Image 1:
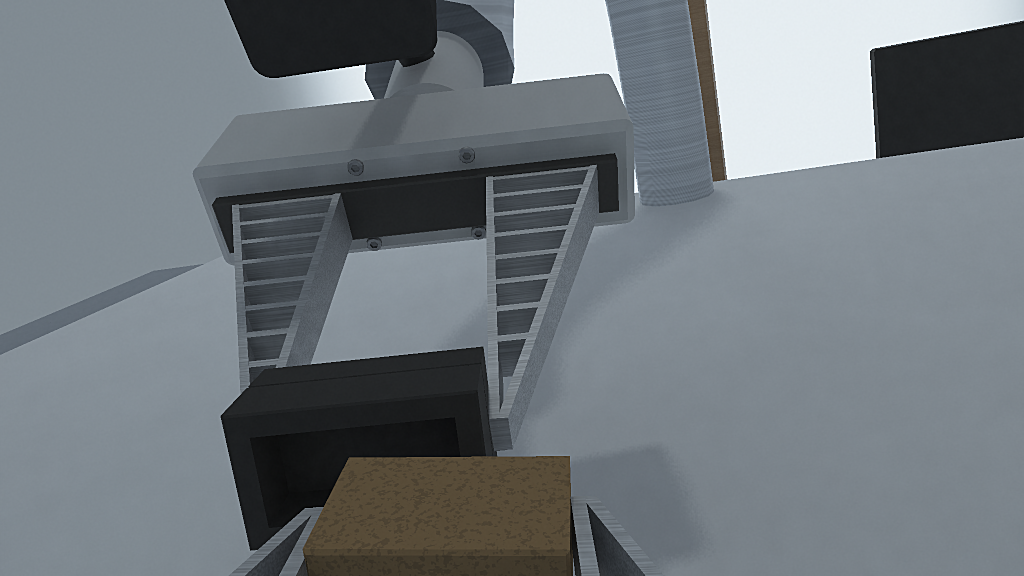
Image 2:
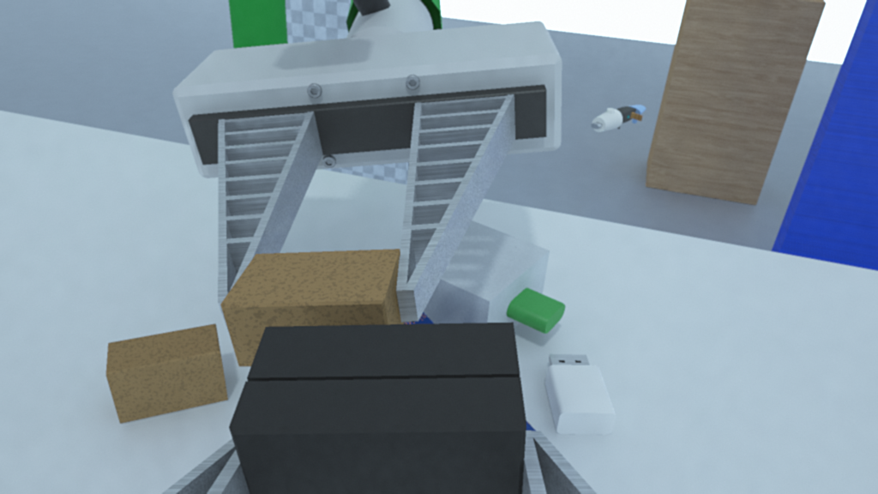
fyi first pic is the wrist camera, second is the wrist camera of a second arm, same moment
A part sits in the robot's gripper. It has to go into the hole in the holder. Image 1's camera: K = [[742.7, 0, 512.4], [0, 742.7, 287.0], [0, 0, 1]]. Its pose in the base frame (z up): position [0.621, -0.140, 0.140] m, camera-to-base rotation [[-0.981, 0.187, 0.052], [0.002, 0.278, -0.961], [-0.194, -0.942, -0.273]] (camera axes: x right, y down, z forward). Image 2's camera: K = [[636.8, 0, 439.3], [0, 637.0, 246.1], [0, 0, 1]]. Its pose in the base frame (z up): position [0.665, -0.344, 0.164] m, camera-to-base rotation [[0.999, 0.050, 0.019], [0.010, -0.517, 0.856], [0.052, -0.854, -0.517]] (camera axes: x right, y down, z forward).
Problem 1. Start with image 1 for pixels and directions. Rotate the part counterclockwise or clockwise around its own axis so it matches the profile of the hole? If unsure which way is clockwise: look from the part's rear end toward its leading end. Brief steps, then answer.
Across its leading end, its midline runs from [359, 499] to [567, 499]
Matched to the hole, that would run from [360, 504] to [567, 493]
So it's rolled about 3° clockwise
Answer: Counterclockwise
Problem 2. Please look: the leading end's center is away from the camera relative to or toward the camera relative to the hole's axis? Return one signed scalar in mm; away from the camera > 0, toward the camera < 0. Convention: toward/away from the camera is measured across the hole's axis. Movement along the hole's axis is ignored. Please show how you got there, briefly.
Image 1: leading end at [462, 499], hole at [359, 473]
Image 2: leading end at [307, 336], hole at [394, 376]
Let g be the gap along the axis, d the offset away from image 1's camera, and s the offset to the right in image 1
s ≈ 17.3 mm
In image 1 it looks -2.0 mm out along the axis: 0.5 g + 0.86 d - 0.11 s = -2.0
In image 2 it looks 6.4 mm out along the axis: 0.71 g - 0.61 d - 0.36 s = 6.4
Solving: g = 11.8 mm, d = -7.0 mm
Answer: -7.0
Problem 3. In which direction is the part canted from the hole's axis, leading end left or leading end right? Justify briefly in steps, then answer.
Leading end at [462, 499]
10 mm back along its center line: [453, 541]
If it were straight, that would be at [457, 535]
The difference has a component of 2.5 px left
At about 6.94 px/mm, that's 2.5 / 6.94 = 0.4 mm
Its rear end leans asin(0.4 / 10) = 2° that way, so its leading end points right
Answer: Right
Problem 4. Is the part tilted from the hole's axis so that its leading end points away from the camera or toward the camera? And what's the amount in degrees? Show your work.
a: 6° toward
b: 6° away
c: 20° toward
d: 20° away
Leading end at [462, 499]
10 mm back along its center line: [453, 541]
If it were straight, that would be at [457, 535]
The difference has a component of 6.8 px away from the camera
At about 6.2 px/mm, that's 6.8 / 6.2 = 1.1 mm
Its rear end leans asin(1.1 / 10) = 6° that way, so its leading end points toward the camera
Answer: a
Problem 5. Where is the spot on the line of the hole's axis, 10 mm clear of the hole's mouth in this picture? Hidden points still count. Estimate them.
[347, 504]
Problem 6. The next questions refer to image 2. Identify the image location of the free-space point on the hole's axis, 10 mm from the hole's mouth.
[397, 340]
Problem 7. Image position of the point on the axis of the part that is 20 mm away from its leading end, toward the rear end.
[330, 285]
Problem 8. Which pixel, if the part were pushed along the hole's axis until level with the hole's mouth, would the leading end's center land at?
[296, 377]
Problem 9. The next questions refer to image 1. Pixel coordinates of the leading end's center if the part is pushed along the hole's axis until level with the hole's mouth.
[467, 463]
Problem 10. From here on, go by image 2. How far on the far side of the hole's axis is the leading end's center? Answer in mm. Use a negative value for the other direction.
4.7
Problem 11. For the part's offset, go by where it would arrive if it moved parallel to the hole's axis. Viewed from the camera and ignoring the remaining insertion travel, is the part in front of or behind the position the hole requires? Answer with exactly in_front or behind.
behind
